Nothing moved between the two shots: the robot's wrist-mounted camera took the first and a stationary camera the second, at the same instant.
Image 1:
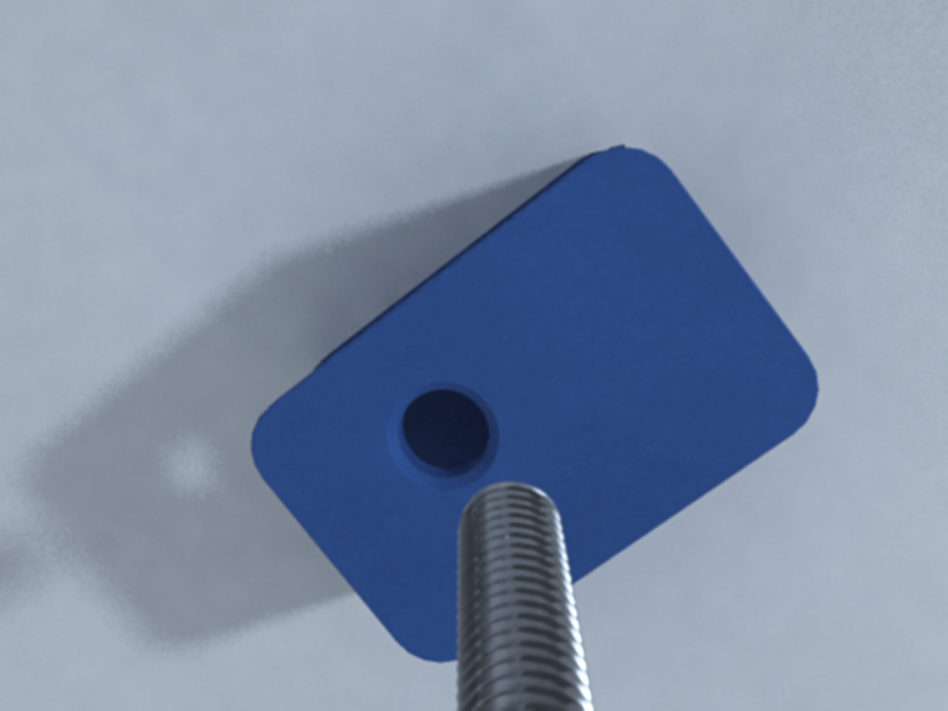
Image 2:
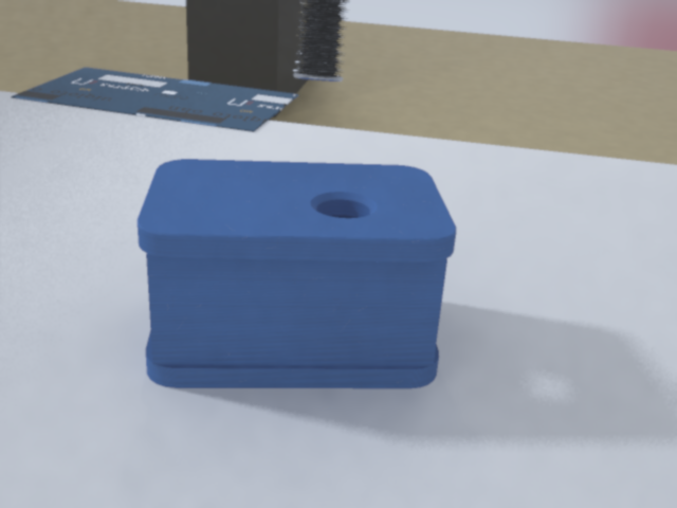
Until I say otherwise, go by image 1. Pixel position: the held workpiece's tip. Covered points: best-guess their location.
x=509, y=524
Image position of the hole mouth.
x=442, y=436
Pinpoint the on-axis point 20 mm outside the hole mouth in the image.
x=430, y=468
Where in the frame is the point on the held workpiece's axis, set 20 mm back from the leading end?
x=516, y=603
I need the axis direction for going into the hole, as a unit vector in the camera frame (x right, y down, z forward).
[0.08, -0.19, 0.98]
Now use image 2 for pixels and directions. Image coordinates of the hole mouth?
x=343, y=204
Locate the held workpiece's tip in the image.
x=318, y=79
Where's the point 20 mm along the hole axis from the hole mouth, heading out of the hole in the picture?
x=347, y=144
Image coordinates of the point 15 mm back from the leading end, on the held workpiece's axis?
x=322, y=29
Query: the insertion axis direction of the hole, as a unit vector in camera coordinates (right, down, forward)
[-0.06, 0.89, 0.45]
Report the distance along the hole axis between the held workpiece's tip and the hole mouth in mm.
37.2 mm
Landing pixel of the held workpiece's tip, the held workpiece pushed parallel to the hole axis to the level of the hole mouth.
x=313, y=190
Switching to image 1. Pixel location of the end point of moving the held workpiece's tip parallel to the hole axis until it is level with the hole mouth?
x=517, y=453
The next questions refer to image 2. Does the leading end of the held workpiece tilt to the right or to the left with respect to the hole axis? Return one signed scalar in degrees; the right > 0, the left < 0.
-2
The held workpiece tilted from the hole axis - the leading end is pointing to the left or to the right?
Left
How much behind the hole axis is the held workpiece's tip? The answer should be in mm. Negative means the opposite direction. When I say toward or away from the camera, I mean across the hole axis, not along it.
10.3
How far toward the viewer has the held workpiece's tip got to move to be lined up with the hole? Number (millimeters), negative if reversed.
10.3
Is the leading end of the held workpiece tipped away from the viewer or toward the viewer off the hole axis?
Toward
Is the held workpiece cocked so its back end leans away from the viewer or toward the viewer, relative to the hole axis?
Away
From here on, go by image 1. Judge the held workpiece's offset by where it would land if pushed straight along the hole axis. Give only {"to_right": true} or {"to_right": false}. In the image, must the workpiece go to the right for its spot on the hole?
{"to_right": false}
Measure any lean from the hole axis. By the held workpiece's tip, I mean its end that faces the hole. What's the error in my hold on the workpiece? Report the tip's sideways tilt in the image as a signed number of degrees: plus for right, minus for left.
-7°
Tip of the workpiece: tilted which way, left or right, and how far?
7° to the left
